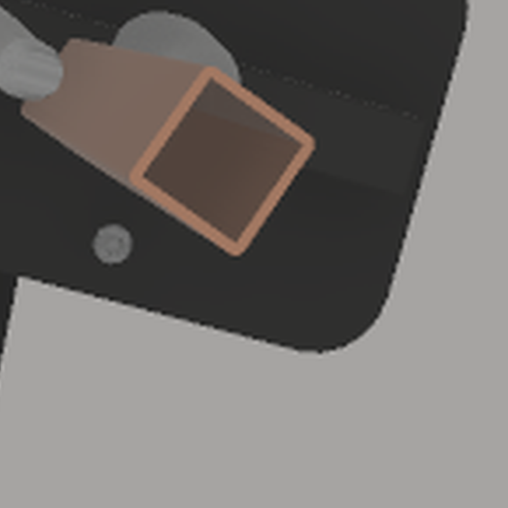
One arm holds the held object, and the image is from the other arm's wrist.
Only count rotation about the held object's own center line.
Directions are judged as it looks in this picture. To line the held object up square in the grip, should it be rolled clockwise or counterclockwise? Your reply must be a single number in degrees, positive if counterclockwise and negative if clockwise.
18.9

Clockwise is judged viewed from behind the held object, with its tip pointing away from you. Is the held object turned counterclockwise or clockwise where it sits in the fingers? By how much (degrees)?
18.9° counterclockwise
